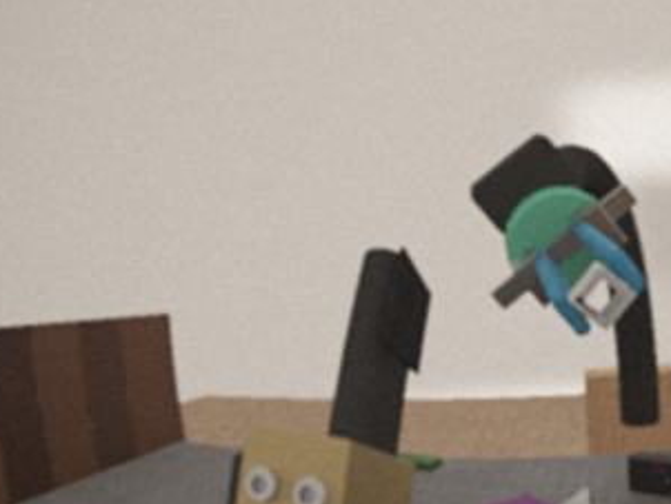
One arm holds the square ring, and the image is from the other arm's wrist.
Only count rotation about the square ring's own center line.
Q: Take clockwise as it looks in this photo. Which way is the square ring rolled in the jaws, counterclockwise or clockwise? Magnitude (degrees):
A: 13 degrees counterclockwise
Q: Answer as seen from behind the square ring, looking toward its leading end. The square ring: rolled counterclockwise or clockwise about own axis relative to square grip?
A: clockwise
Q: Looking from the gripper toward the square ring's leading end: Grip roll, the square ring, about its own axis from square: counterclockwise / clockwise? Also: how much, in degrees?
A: 13 degrees clockwise
